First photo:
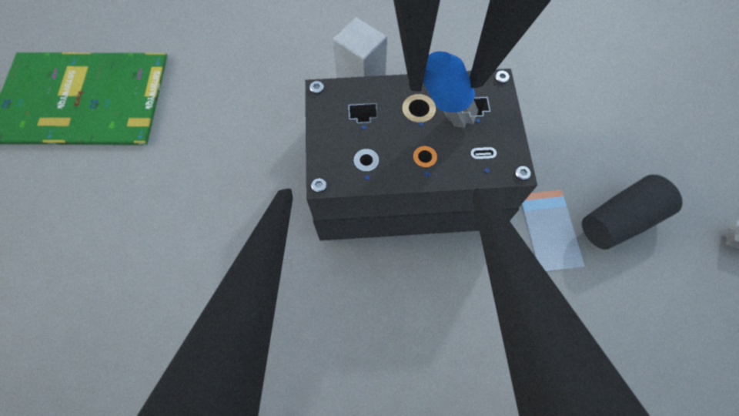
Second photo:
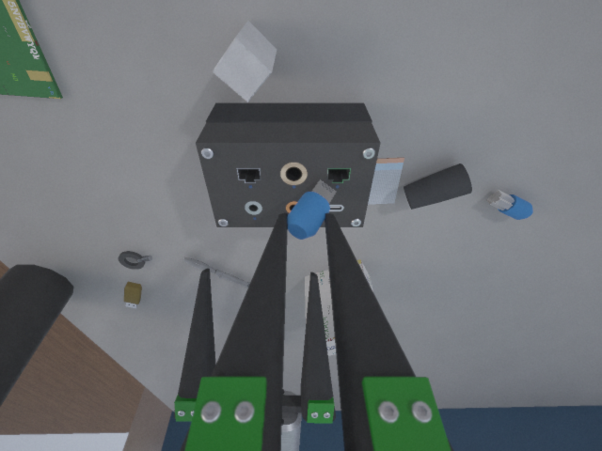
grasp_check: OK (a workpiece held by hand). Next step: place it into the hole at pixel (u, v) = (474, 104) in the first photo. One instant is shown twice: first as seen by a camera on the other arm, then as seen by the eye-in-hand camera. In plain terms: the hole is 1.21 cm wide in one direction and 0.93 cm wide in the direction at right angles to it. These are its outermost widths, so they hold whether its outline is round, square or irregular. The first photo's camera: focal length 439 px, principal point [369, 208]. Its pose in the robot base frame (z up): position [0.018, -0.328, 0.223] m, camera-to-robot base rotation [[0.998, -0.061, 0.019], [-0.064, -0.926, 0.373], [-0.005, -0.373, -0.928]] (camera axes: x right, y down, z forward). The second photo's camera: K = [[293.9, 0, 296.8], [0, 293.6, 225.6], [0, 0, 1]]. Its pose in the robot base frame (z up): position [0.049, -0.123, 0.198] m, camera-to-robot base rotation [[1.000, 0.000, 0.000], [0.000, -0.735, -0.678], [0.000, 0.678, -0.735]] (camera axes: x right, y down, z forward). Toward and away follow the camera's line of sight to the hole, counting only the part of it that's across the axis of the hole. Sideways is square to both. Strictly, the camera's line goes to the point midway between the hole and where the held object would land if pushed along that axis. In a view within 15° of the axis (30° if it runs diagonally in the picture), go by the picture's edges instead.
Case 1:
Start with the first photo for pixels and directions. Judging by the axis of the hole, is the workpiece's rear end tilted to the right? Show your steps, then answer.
Tip at [463, 116]
30 mm back along its center line: [444, 76]
If it were straight, that would be at [478, 70]
The difference has a component of 30.3 px to the left
At about 2.66 px/mm, that's 30.3 / 2.66 = 11.4 mm
Its rear end leans asin(11.4 / 30) = 22° that way, so its tip points to the right
Answer: no

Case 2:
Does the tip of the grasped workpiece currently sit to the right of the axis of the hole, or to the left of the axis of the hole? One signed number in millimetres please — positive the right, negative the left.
-3.2

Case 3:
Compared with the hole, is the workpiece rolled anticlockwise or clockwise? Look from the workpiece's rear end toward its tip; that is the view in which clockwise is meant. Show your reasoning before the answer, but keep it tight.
Across its tip, its midline runs from [451, 114] to [476, 117]
Matched to the hole, that would run from [450, 119] to [476, 112]
So it's rolled about 27° clockwise
Answer: clockwise

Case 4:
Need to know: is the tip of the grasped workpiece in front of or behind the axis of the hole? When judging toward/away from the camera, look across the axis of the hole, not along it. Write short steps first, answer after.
The first photo: tip at [463, 116], hole at [474, 104]
The second photo: tip at [325, 188], hole at [338, 174]
Let g be the gap along the axis, d the offset away from the first photo's camera, and s the offset to the right in the first photo
s ≈ -3.2 mm
In the first photo it looks -5.9 mm out along the axis: 0.6 g + 0.8 d + 0.01 s = -5.9
In the second photo it looks 6.7 mm out along the axis: 0.55 g - 0.65 d + 0.53 s = 6.7
Solving: g = 3.5 mm, d = -10.0 mm
Answer: in front

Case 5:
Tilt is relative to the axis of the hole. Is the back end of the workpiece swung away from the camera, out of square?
No

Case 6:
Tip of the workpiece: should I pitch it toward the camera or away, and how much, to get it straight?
Toward, 10°
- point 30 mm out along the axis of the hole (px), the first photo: [491, 59]
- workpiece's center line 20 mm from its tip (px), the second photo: [312, 208]
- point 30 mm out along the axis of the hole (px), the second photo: [344, 207]
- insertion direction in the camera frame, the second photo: [0.00, -0.68, 0.74]
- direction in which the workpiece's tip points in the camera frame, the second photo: [0.42, -0.61, 0.67]
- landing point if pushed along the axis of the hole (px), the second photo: [325, 185]
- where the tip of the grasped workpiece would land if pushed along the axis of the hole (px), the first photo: [461, 120]

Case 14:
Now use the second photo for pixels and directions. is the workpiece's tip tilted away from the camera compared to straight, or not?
yes

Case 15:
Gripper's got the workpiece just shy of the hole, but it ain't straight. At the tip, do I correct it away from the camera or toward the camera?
Toward

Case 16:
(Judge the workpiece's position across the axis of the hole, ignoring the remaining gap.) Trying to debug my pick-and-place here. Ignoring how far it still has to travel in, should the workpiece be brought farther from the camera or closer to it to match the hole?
Closer
